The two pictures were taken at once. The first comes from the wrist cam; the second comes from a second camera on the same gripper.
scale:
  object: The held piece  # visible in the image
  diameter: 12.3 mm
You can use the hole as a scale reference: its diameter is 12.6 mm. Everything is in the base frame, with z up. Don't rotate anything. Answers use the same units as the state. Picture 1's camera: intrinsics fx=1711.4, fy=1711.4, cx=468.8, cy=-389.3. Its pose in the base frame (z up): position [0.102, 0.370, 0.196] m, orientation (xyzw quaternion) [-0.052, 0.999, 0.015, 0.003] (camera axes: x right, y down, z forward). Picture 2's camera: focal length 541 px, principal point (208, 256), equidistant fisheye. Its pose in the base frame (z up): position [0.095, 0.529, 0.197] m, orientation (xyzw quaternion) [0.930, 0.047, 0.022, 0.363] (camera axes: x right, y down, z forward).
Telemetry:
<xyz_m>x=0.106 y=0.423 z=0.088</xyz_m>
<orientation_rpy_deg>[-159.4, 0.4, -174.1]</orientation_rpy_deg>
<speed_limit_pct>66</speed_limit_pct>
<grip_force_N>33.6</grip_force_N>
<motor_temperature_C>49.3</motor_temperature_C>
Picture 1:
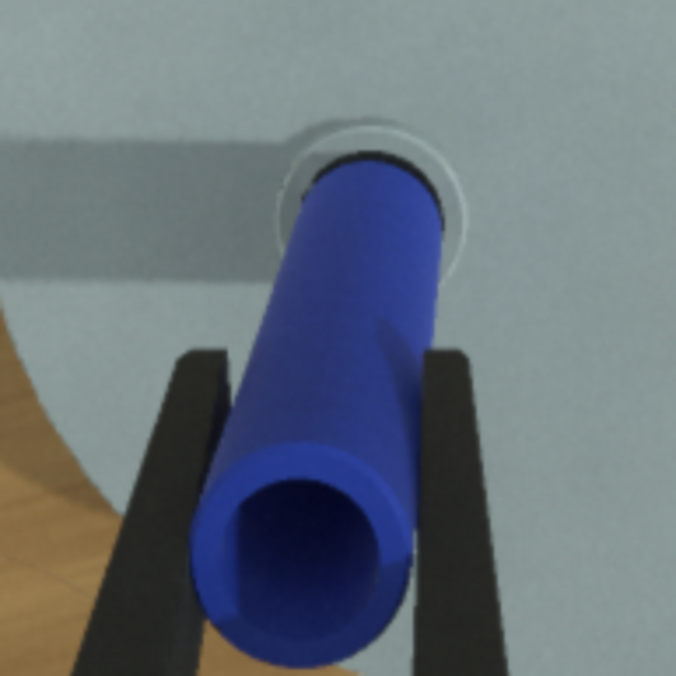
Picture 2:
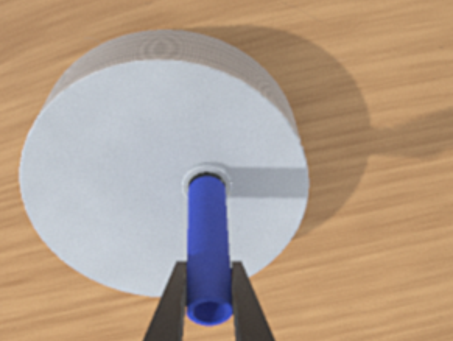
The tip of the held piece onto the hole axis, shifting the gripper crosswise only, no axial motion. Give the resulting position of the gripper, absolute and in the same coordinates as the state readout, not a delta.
x=0.106 y=0.423 z=0.088
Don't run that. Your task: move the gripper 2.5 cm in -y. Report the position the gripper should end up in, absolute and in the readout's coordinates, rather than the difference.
x=0.106 y=0.398 z=0.088
